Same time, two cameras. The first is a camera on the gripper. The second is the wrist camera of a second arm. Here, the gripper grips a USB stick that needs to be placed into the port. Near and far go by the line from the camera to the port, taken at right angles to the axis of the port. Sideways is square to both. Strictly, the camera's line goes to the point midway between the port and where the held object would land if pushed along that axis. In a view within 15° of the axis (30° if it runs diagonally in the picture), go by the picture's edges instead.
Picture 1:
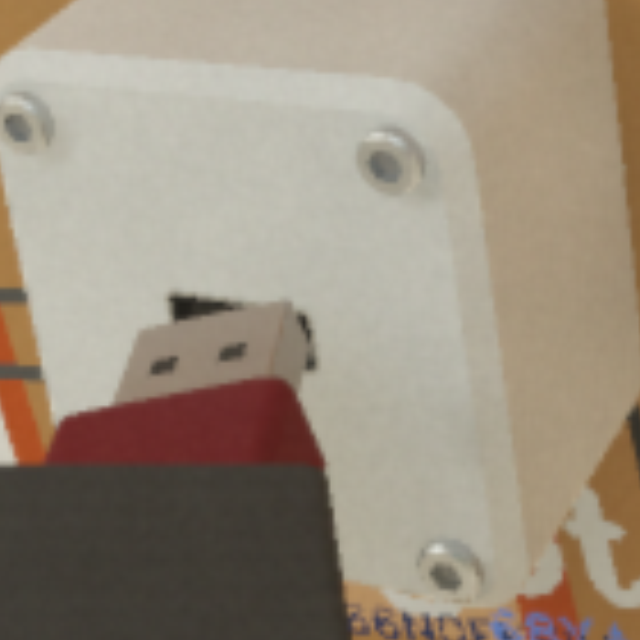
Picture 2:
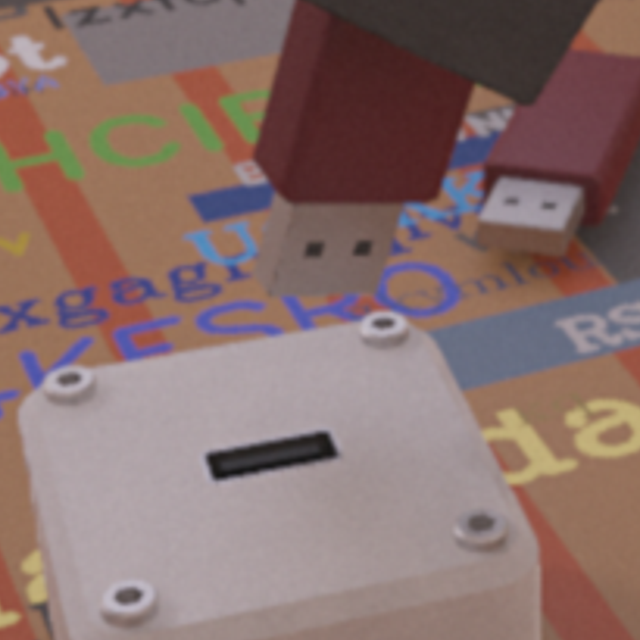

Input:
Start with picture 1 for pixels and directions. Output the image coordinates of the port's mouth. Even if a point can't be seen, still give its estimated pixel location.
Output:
(241, 331)
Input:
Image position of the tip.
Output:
(224, 337)
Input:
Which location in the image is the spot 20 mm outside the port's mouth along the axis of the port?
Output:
(115, 472)
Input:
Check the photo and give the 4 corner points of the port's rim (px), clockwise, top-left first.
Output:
(168, 293), (307, 314), (316, 370), (179, 348)
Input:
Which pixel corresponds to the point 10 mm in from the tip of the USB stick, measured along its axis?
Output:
(197, 423)
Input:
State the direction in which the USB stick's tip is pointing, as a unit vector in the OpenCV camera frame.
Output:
[0.24, -0.42, 0.87]
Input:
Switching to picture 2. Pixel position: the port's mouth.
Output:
(271, 455)
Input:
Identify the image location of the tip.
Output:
(314, 284)
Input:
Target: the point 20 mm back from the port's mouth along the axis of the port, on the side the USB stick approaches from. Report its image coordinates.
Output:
(256, 283)
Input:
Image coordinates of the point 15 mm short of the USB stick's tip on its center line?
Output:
(353, 155)
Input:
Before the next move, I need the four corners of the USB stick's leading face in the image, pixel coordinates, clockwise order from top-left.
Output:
(250, 273), (359, 270), (377, 295), (268, 299)
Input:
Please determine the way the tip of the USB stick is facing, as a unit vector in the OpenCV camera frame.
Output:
[-0.32, 0.82, 0.48]
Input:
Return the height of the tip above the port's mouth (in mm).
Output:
13.4
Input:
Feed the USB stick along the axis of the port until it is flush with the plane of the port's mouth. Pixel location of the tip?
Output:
(322, 395)
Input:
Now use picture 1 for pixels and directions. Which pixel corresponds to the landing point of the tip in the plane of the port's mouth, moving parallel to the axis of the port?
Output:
(305, 247)
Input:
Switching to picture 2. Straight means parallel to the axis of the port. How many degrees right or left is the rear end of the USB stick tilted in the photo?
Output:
17.4° right.
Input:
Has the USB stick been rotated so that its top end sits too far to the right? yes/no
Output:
yes
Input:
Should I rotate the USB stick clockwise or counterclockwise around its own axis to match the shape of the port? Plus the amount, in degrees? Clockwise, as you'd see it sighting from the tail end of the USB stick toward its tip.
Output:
11.0 degrees clockwise
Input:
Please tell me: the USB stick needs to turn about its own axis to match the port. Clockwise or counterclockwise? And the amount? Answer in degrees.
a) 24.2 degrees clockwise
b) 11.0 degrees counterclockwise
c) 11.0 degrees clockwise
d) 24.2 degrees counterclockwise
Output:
c
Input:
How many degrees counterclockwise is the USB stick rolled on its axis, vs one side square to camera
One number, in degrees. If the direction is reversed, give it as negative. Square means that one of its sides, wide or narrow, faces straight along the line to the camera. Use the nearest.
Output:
32.6
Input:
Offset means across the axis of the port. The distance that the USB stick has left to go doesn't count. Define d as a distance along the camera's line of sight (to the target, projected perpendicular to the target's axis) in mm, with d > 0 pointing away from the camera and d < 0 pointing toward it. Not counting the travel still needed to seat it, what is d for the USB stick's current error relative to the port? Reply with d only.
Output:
9.7
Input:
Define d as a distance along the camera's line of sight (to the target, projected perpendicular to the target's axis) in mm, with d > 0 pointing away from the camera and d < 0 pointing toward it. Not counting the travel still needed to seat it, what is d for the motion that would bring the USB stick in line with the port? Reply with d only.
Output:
-9.7
